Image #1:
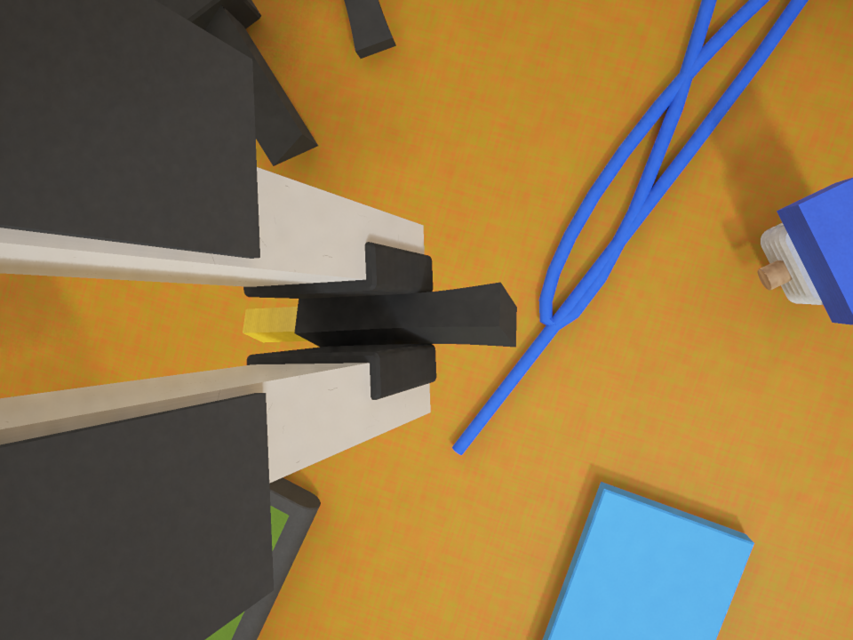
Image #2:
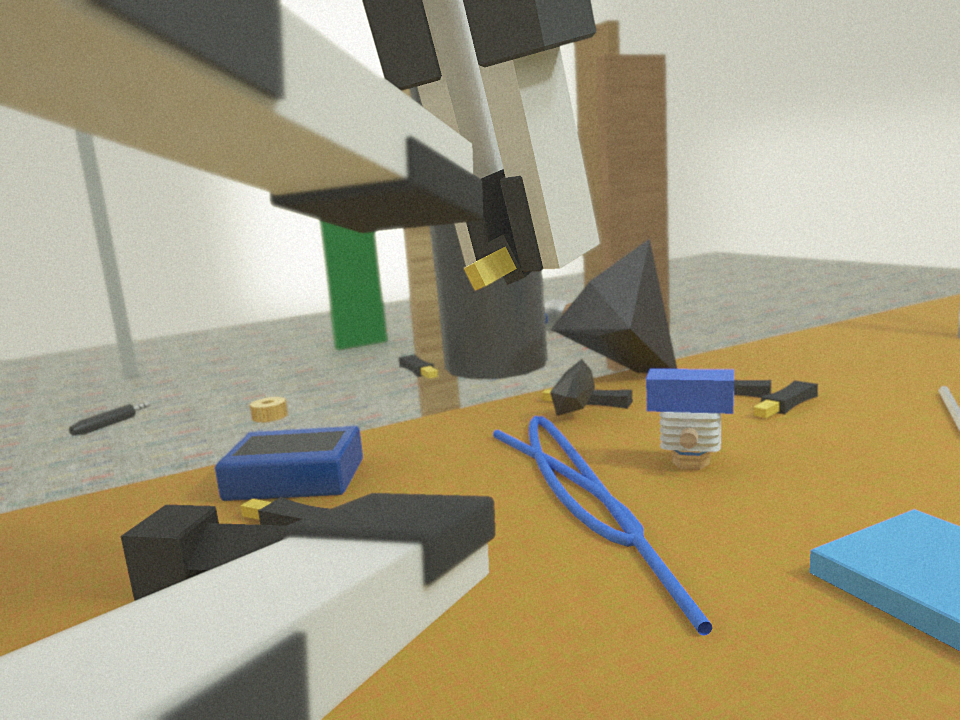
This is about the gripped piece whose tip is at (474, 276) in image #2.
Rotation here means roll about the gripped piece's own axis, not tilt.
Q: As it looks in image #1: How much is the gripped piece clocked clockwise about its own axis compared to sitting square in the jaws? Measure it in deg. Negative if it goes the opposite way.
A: 17.6
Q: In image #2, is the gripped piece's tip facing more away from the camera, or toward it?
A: toward
